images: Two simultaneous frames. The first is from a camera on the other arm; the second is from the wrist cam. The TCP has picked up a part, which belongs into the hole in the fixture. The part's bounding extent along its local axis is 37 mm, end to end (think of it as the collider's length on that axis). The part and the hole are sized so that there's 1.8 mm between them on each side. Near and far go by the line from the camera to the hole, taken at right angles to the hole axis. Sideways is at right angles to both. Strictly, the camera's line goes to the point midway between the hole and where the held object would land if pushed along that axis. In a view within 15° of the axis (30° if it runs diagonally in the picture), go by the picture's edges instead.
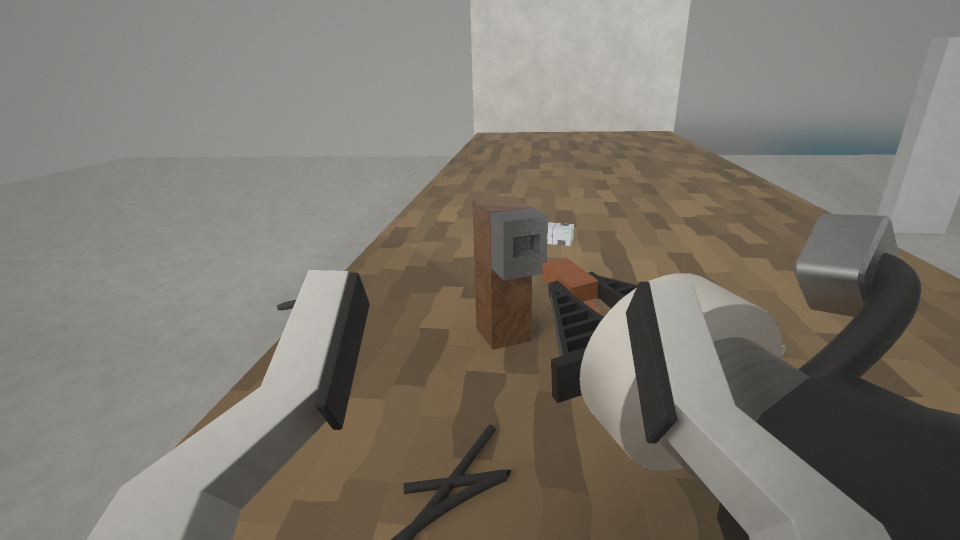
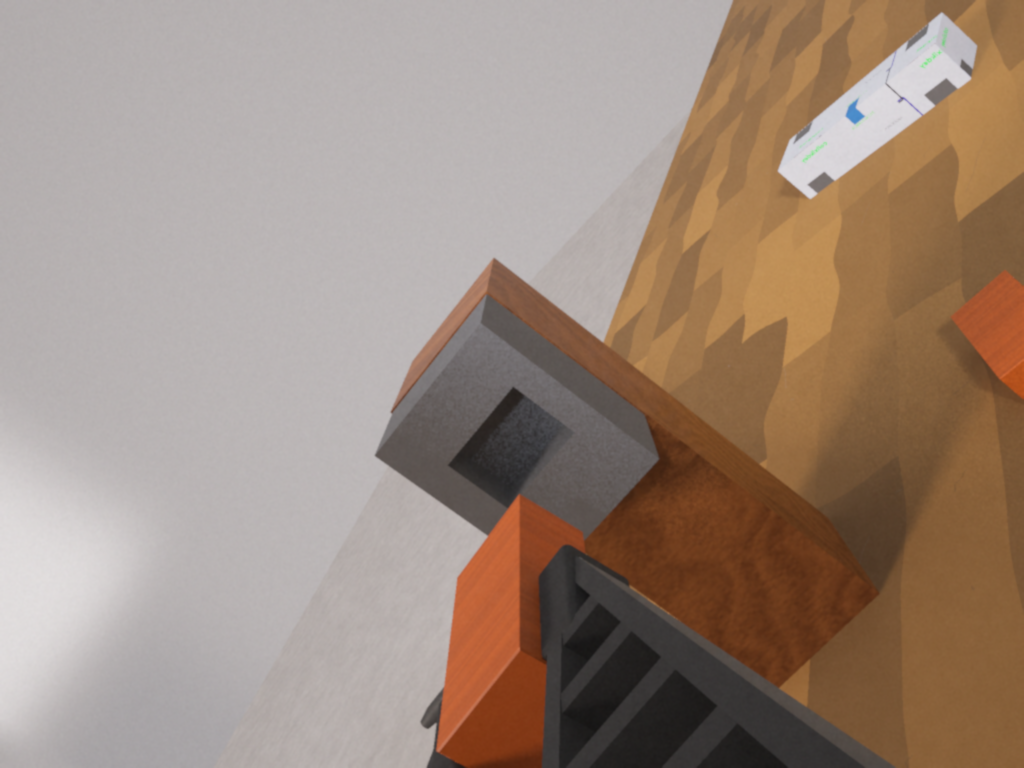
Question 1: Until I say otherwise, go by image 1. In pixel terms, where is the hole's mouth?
[526, 245]
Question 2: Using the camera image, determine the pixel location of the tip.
[554, 268]
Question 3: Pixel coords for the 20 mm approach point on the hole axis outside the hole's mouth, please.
[539, 255]
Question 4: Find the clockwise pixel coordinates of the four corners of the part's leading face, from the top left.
[541, 263], [566, 257], [566, 273], [542, 279]
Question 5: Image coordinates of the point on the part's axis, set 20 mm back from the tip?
[569, 280]
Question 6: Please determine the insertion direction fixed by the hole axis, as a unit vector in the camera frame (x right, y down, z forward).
[-0.34, -0.36, 0.87]
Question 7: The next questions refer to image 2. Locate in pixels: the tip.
[519, 554]
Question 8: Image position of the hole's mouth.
[510, 449]
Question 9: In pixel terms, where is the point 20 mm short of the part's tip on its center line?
[519, 632]
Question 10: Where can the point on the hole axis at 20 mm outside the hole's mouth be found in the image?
[508, 494]
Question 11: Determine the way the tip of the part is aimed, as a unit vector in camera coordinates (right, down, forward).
[0.01, -0.34, 0.94]
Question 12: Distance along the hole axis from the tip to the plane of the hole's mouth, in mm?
39.7 mm
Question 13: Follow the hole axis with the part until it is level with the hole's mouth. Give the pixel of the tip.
[521, 452]
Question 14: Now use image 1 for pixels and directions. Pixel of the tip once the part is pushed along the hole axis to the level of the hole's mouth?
[527, 248]
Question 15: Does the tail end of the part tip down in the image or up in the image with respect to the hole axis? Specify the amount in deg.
1° down
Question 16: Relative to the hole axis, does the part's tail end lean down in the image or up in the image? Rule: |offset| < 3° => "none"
none
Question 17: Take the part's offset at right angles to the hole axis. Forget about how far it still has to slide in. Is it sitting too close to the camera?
No
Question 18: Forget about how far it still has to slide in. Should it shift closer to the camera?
Yes
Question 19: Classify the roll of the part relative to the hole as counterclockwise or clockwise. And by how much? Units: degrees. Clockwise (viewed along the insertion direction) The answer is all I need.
5° counterclockwise
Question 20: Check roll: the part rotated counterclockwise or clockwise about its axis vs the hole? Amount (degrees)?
5° counterclockwise
